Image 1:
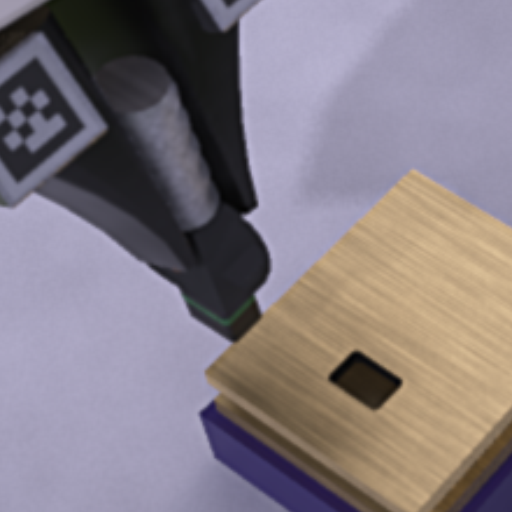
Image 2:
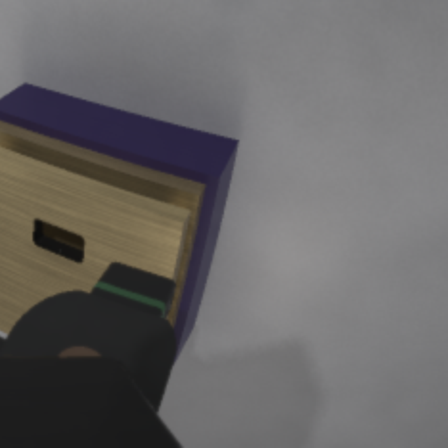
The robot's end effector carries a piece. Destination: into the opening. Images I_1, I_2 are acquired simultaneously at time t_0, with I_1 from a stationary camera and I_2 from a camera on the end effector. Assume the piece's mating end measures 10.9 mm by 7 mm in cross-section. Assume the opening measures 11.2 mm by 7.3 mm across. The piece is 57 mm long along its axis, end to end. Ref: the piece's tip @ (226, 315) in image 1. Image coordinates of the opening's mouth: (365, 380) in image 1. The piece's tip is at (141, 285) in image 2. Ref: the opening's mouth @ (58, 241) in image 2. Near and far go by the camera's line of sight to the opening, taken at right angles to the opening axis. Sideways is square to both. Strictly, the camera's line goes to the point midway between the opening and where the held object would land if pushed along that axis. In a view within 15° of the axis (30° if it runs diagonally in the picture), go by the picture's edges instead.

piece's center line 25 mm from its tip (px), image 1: (188, 222)
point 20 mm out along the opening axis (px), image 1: (348, 310)
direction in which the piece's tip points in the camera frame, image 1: [0.08, 0.68, 0.73]
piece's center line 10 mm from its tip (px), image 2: (115, 327)
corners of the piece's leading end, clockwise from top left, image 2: (112, 260), (176, 280), (169, 309), (108, 289)
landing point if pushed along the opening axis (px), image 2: (166, 245)
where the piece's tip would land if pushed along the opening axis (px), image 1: (238, 352)
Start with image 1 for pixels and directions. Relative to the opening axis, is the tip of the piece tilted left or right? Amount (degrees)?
3° right
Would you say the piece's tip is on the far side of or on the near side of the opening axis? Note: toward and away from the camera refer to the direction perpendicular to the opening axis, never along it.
far side
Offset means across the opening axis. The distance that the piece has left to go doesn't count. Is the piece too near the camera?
No
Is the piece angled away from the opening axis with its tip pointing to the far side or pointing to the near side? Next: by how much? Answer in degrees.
1° to the near side
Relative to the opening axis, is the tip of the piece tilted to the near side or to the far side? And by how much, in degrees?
1° to the near side
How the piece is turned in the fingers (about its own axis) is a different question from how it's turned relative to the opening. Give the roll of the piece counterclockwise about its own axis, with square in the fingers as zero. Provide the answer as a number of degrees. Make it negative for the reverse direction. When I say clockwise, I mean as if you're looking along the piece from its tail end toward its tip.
0
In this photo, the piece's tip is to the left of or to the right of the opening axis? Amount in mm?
18.4 mm left
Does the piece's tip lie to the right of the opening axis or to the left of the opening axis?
left
